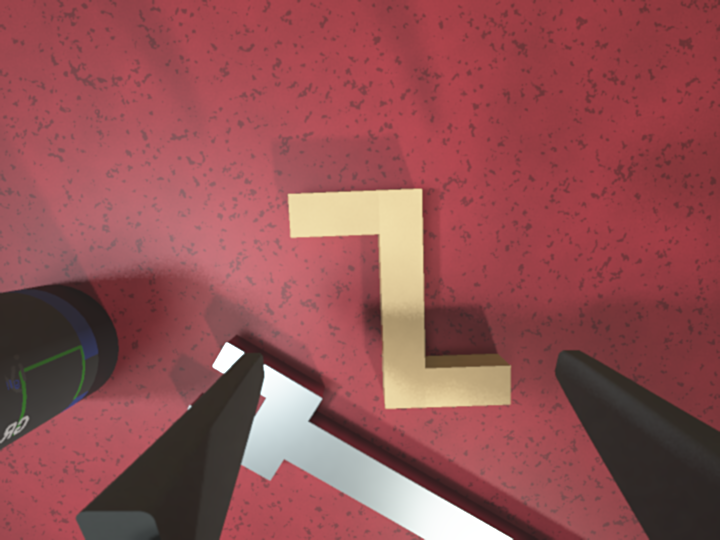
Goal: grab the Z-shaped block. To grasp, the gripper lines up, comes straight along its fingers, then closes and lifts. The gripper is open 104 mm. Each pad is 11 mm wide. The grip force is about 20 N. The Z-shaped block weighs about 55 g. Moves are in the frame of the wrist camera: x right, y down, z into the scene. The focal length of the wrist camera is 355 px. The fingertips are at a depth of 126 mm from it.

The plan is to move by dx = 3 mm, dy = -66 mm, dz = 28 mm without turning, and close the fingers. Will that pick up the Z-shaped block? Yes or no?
No
